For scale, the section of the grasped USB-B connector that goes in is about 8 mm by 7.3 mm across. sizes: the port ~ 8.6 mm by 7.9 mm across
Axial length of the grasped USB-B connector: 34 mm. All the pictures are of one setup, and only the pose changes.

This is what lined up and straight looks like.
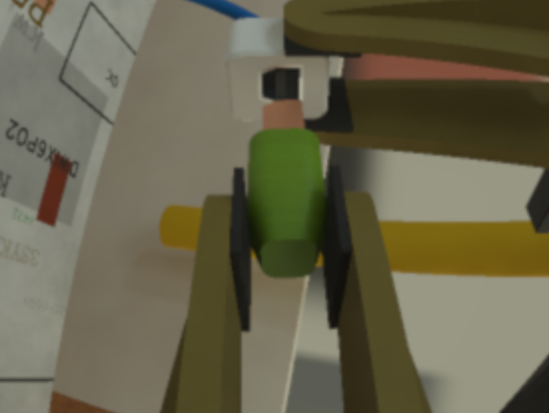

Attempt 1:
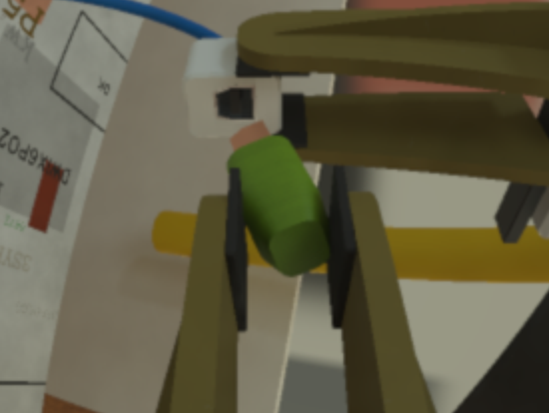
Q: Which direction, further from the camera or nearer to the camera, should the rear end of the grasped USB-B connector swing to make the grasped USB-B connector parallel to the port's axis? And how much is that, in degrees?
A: further, 13.6 degrees
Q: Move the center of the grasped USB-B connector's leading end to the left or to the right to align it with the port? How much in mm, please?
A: left, 4 mm

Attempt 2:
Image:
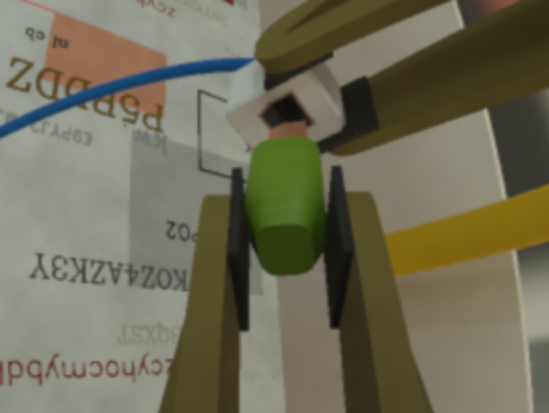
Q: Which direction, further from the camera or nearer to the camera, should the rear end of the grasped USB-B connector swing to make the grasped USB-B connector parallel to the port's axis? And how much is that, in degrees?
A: further, 8.8 degrees
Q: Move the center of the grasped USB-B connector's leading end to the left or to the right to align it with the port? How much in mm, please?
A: left, 1 mm
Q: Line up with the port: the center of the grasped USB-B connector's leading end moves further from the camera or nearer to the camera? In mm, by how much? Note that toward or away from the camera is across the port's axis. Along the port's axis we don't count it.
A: nearer, 1 mm

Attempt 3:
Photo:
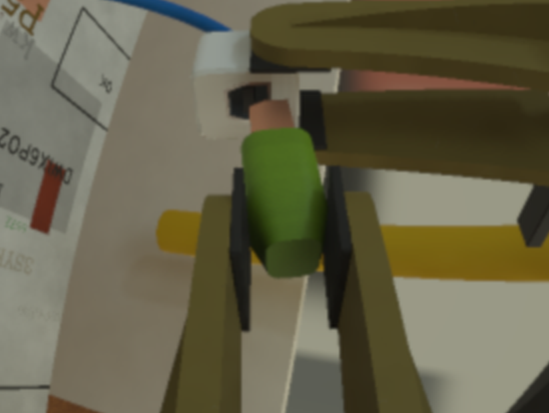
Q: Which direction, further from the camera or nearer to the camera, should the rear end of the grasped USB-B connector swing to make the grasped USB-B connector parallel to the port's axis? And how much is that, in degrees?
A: 0.0 degrees
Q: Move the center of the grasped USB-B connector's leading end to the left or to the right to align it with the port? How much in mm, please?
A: left, 4 mm
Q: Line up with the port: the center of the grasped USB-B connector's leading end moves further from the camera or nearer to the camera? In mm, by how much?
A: 0 mm

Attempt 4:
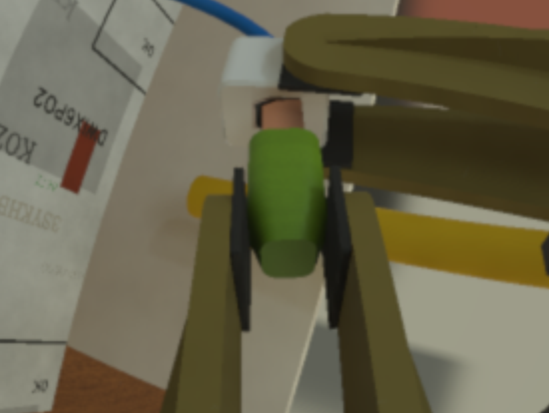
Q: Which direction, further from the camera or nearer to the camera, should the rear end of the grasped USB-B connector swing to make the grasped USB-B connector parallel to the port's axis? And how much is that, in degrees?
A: further, 4.7 degrees
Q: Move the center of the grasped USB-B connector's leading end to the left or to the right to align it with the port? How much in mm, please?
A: left, 1 mm
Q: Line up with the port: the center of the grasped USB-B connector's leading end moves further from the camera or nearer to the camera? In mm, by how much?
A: further, 1 mm

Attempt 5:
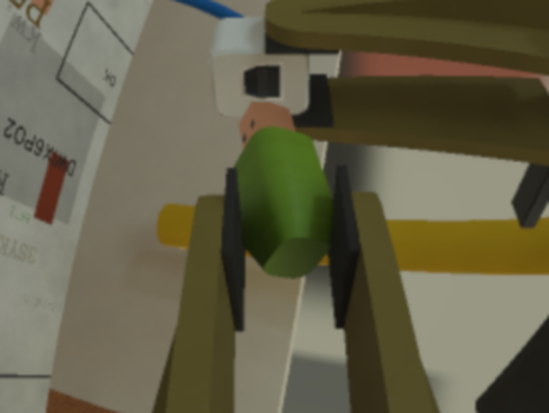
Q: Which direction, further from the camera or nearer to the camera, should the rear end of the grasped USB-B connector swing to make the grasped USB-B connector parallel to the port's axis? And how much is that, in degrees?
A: further, 0.3 degrees
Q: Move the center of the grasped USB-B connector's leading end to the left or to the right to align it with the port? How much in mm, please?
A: 0 mm
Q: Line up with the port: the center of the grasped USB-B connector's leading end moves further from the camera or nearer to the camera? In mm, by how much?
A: further, 1 mm

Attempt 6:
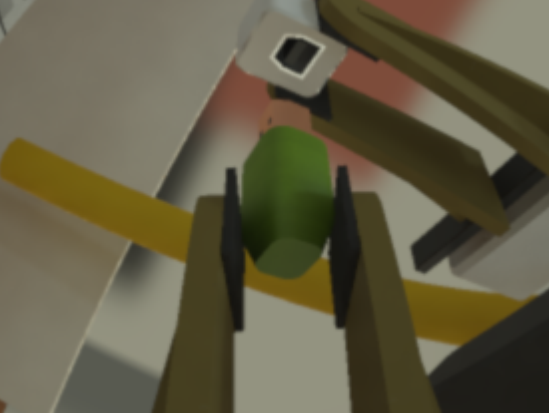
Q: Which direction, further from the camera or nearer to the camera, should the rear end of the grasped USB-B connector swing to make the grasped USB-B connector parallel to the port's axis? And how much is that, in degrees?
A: 0.0 degrees
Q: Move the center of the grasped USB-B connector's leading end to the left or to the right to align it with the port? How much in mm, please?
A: right, 4 mm
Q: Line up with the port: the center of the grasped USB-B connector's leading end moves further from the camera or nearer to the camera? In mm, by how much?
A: nearer, 2 mm

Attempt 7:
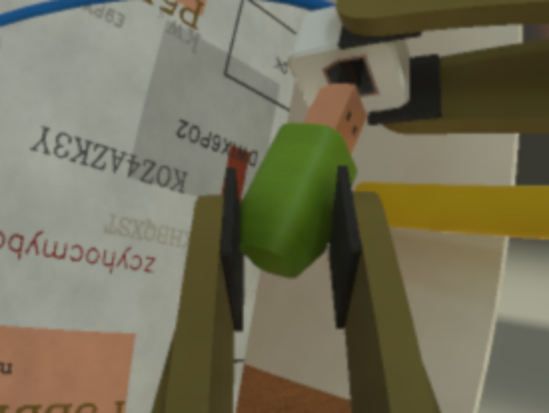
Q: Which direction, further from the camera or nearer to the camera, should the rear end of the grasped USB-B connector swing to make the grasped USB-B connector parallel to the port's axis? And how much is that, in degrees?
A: nearer, 9.9 degrees
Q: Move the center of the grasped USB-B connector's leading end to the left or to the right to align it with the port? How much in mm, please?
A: right, 1 mm
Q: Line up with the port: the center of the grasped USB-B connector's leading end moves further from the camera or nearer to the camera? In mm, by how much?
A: further, 1 mm
